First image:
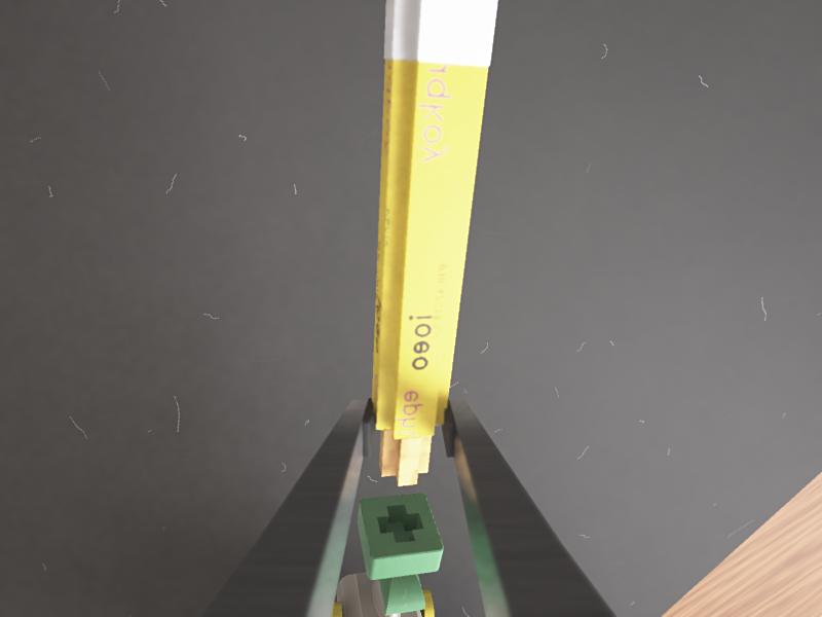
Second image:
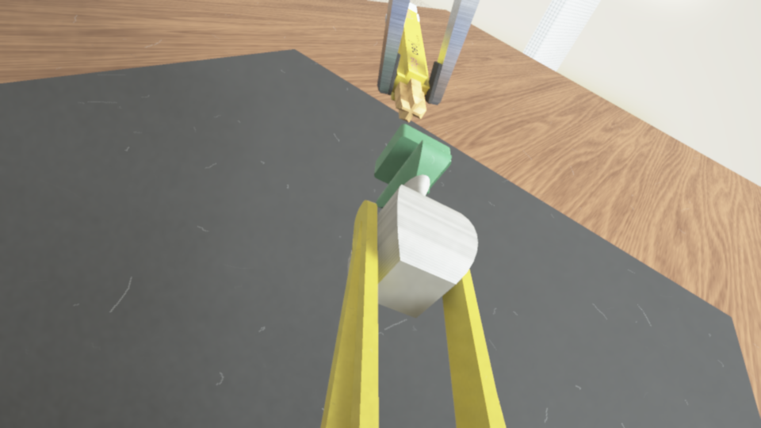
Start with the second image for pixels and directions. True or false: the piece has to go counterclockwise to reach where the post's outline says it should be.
True.

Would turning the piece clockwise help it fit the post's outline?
No.

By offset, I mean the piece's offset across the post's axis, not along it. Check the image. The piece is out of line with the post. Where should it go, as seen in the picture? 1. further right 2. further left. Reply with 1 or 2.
1

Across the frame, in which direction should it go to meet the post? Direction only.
right

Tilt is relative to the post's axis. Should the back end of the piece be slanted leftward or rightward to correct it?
It should be slanted rightward.

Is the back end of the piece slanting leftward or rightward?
It slants leftward.

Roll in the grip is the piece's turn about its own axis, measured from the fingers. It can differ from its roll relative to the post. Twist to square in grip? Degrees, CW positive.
-3°

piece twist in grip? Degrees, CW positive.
+3°

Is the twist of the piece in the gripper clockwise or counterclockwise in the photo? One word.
clockwise

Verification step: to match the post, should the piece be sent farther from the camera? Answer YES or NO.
NO

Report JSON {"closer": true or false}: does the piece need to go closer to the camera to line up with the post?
{"closer": true}

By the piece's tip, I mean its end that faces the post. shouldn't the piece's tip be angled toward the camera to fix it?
yes
